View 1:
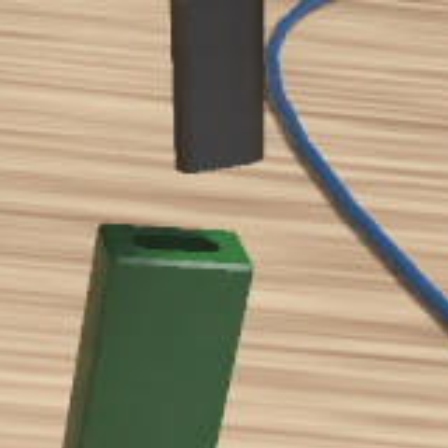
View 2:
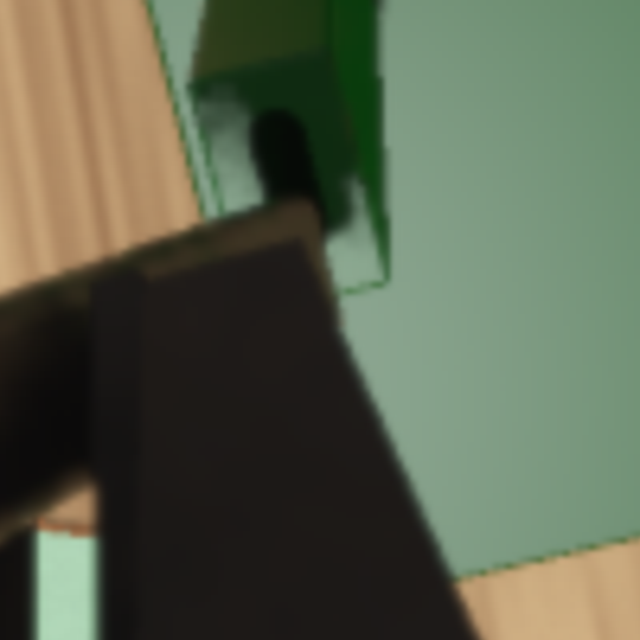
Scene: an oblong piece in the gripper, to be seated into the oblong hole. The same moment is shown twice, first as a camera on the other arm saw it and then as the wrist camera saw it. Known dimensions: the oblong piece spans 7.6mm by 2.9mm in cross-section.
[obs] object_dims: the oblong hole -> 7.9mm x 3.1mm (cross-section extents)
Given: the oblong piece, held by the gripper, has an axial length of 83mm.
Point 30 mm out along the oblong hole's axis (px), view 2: (276, 370)
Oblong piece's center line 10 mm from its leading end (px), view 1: (217, 52)
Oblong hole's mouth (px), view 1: (175, 243)
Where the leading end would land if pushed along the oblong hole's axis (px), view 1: (203, 244)
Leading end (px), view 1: (219, 160)
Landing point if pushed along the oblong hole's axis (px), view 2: (304, 229)
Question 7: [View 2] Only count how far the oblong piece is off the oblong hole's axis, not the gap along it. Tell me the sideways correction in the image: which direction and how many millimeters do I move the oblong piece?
Left, 1.0 mm
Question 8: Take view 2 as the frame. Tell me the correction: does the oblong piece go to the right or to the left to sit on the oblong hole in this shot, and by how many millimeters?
To the left, 1.0 millimeters
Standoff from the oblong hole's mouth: 7.7 mm
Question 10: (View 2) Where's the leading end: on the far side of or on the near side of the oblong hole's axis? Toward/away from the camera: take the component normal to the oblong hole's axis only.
Far side
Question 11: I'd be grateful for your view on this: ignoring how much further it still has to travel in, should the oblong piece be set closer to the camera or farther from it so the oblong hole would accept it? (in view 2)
closer
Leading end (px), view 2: (302, 272)
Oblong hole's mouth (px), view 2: (288, 183)
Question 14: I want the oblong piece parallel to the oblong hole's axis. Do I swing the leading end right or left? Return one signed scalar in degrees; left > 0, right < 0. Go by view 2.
12.2
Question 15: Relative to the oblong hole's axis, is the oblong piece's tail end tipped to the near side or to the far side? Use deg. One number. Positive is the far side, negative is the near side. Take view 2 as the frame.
-9.8
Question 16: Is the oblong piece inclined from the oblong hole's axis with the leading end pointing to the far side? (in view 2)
Yes
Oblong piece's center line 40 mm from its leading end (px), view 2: (79, 375)
